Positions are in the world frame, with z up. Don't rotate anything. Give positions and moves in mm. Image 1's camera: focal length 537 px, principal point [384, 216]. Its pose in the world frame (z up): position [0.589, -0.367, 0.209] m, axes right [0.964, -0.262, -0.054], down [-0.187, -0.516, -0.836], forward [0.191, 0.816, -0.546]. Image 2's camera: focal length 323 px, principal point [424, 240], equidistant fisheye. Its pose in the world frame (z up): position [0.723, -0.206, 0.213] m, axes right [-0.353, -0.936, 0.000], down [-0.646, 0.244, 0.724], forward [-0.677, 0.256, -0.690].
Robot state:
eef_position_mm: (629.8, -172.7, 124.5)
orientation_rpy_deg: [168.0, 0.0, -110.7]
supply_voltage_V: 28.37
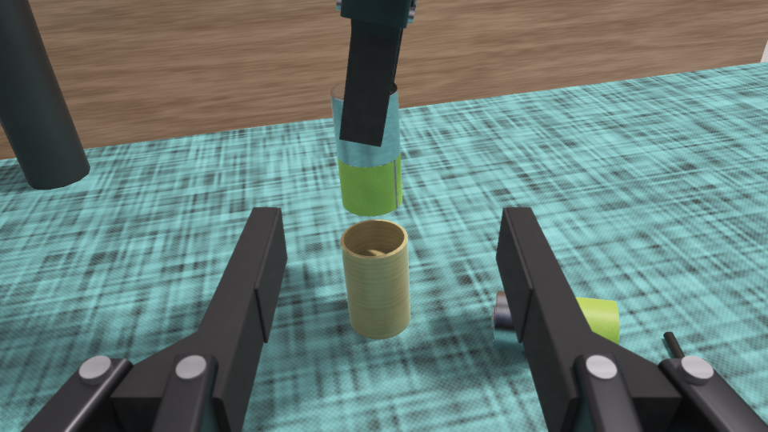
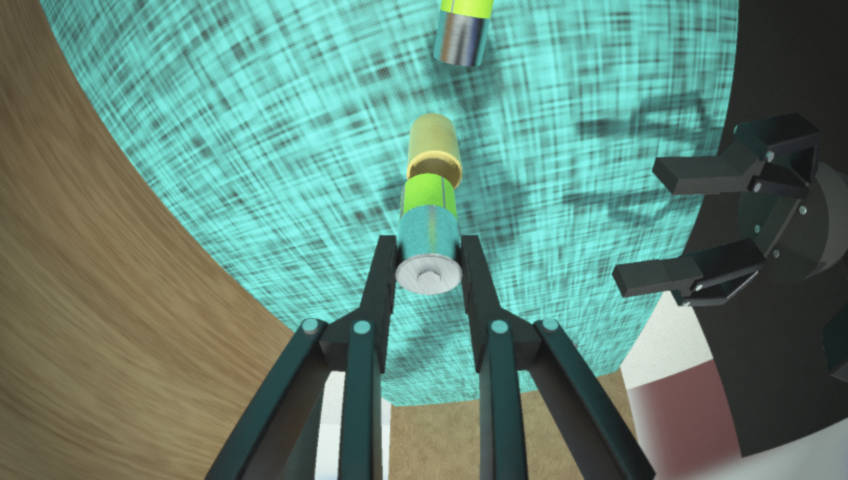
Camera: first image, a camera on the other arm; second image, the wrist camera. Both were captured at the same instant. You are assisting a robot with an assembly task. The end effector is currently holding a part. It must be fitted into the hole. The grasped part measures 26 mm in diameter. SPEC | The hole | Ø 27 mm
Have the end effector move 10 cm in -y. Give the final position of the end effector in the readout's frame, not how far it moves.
(629.8, -272.7, 124.5)
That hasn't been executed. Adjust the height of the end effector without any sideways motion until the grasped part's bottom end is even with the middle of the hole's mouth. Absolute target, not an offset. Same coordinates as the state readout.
(629.8, -172.7, 107.6)
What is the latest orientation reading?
[168.0, 0.0, -110.7]
